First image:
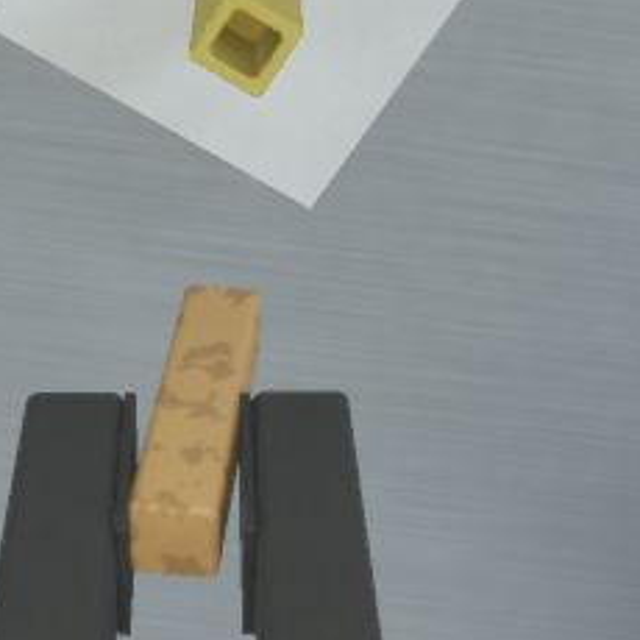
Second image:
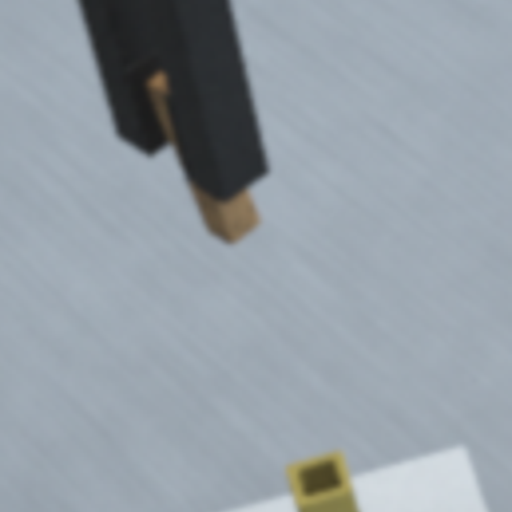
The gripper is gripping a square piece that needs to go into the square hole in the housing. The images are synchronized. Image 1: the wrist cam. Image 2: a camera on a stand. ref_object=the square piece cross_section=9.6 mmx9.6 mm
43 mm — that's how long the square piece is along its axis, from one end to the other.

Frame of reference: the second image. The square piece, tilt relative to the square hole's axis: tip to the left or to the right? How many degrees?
right, 5°
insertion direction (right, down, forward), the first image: [0.02, -0.53, 0.85]
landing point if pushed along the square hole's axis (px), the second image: (309, 479)
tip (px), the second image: (235, 228)
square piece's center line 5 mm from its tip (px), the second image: (228, 211)
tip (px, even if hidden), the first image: (223, 317)
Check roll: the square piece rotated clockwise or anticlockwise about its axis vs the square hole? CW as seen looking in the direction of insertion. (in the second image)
anticlockwise
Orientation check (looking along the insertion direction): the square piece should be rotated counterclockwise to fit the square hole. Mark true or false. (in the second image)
False
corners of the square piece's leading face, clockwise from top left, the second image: (209, 232), (236, 211), (260, 223), (233, 245)
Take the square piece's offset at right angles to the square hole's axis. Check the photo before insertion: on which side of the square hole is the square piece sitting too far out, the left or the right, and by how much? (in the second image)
The left, 2.5 mm
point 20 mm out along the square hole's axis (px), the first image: (243, 91)
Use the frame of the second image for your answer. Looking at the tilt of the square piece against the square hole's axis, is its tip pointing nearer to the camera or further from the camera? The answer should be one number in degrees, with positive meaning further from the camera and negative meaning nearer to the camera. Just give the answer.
-4
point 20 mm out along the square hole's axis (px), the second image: (303, 424)
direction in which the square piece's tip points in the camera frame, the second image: [0.18, 0.68, 0.71]
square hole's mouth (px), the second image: (318, 477)
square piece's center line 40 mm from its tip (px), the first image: (176, 524)
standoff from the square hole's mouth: 87.5 mm
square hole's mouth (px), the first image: (245, 45)
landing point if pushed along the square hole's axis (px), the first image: (236, 56)
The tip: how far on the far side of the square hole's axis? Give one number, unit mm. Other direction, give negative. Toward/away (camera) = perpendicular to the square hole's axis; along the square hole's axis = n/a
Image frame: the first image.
+2.0
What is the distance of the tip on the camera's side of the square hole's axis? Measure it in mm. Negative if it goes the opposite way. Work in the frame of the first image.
-2.0
